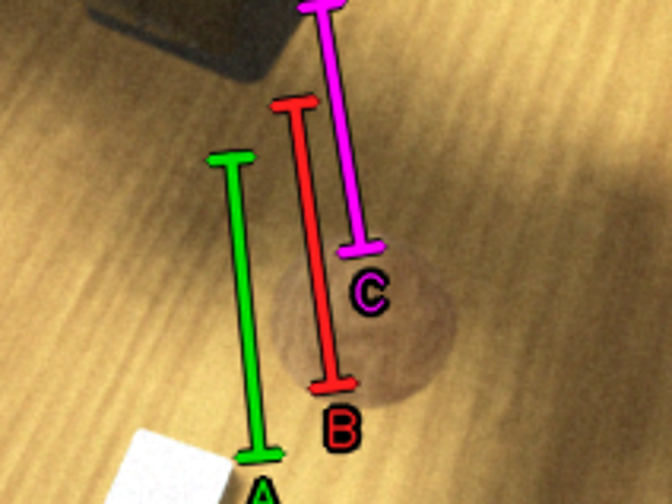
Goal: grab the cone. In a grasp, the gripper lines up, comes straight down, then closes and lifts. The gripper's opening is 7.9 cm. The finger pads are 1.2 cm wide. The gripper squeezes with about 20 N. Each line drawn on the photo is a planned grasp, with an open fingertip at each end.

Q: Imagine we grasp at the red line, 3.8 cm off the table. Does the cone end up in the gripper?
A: No.
